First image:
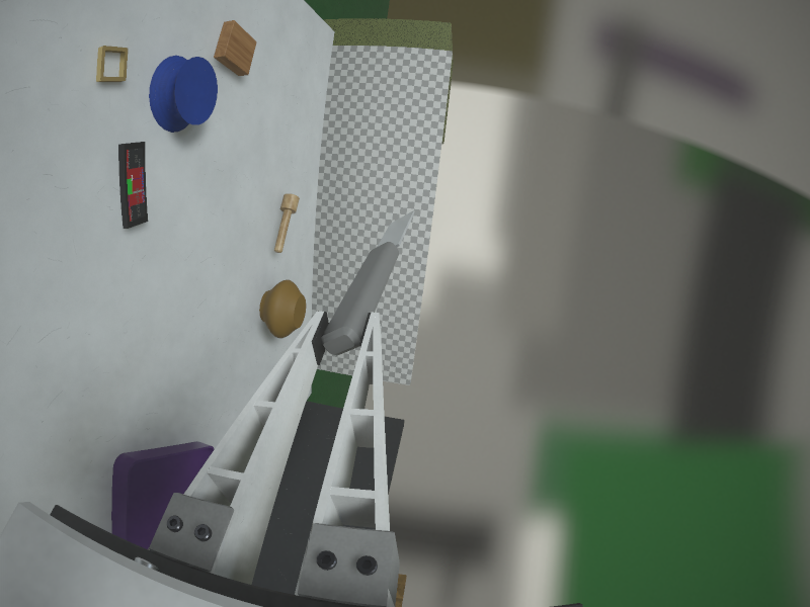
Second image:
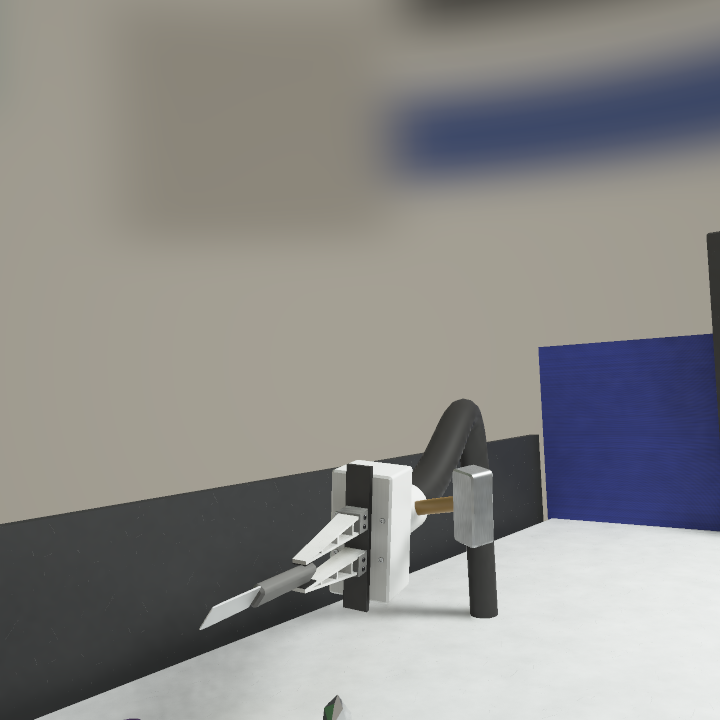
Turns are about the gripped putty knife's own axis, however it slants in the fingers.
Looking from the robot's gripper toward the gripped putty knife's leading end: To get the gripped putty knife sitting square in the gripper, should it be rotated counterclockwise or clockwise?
Clockwise

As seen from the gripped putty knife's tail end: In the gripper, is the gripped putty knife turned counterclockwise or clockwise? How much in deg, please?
Counterclockwise, 31°
